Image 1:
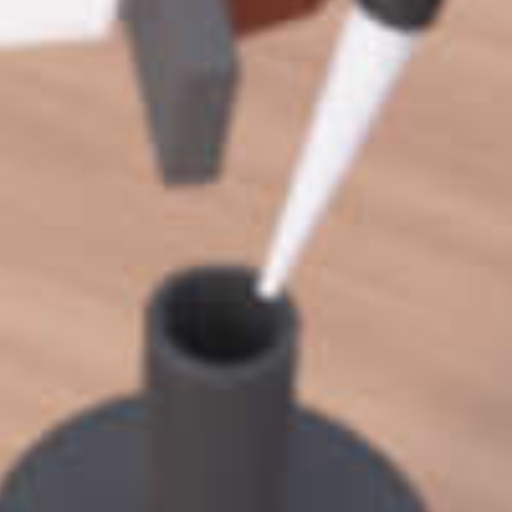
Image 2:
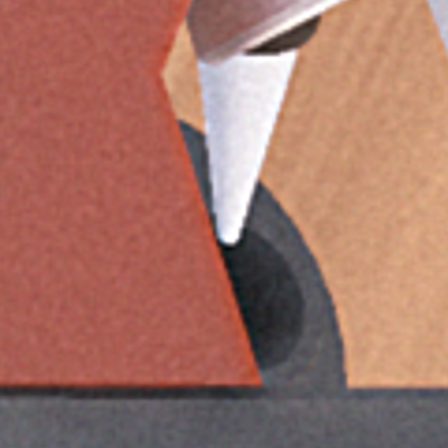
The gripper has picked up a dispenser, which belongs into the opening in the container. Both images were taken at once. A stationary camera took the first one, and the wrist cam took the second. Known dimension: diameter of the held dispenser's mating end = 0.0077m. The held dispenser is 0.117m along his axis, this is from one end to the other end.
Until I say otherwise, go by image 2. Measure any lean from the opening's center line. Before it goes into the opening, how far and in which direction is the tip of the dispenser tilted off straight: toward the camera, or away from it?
7° away from the camera

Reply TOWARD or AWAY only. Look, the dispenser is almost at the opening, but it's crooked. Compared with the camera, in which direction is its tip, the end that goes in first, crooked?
AWAY

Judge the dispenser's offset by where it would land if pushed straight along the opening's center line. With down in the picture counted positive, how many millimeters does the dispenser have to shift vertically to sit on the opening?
4.8 mm

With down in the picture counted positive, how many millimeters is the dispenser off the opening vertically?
-4.8 mm

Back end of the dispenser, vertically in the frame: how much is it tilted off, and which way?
22°, up

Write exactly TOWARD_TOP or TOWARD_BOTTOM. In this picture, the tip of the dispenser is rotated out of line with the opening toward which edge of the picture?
TOWARD_BOTTOM
